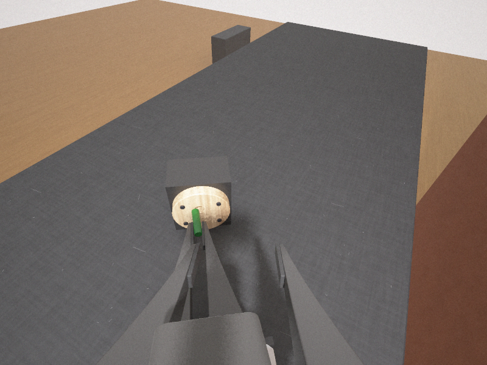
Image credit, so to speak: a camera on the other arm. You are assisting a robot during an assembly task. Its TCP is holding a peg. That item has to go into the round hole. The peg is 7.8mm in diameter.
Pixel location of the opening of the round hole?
(199, 209)
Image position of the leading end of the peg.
(195, 210)
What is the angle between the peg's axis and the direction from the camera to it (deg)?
51.6°
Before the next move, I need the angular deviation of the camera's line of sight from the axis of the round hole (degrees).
50.1°
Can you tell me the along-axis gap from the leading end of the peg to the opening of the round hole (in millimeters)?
1.5 mm
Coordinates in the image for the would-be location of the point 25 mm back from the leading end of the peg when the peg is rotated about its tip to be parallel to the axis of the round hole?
(195, 230)
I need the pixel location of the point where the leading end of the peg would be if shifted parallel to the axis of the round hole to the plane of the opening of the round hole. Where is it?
(195, 209)
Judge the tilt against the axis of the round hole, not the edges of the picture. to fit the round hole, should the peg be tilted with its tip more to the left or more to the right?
right
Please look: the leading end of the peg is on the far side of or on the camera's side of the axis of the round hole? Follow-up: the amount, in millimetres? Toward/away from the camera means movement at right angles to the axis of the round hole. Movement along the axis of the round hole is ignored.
Camera's side, 0.1 mm
